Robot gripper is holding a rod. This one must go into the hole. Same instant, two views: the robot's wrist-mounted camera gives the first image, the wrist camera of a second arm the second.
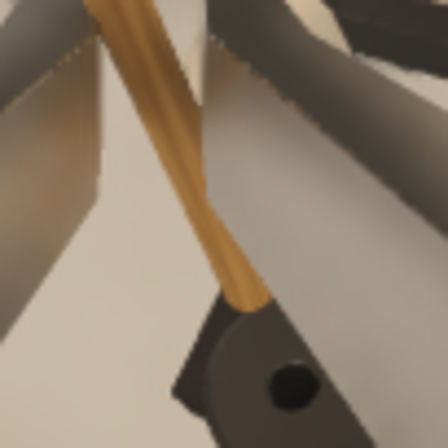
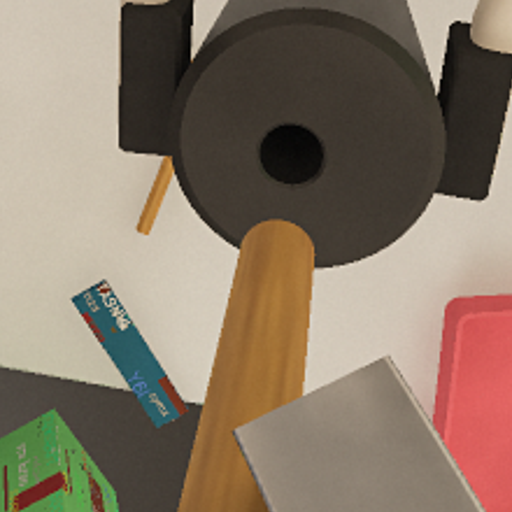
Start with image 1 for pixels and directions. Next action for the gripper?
It's lined up and straight, so guide it straight in.
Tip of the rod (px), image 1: (249, 288)
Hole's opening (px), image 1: (292, 385)
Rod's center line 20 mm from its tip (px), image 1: (204, 190)
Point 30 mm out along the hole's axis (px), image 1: (235, 259)
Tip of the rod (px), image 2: (277, 254)
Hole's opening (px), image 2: (291, 155)
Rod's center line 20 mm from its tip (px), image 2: (256, 387)
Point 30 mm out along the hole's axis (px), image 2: (269, 285)
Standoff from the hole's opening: 24 mm
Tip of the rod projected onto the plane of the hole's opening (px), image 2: (292, 156)
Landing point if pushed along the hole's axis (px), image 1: (293, 386)
